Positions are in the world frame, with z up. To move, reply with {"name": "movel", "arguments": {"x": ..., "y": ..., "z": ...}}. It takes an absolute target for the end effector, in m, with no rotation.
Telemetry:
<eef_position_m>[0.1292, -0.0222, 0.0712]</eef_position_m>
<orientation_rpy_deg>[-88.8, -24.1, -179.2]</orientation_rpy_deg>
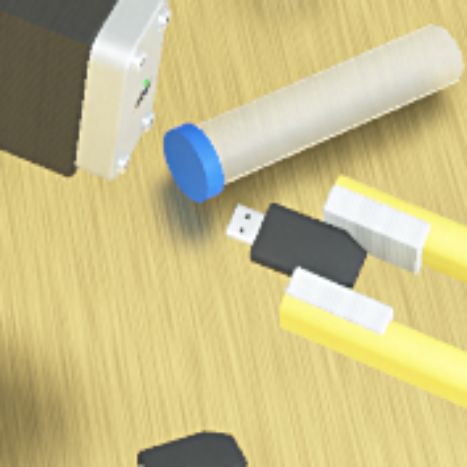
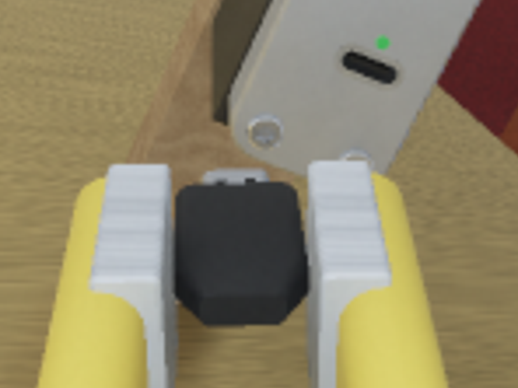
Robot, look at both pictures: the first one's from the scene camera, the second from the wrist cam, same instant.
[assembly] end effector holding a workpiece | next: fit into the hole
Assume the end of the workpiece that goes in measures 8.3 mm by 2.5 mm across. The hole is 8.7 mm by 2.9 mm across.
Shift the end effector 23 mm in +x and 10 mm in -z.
{"name": "movel", "arguments": {"x": 0.1522, "y": -0.0222, "z": 0.0612}}
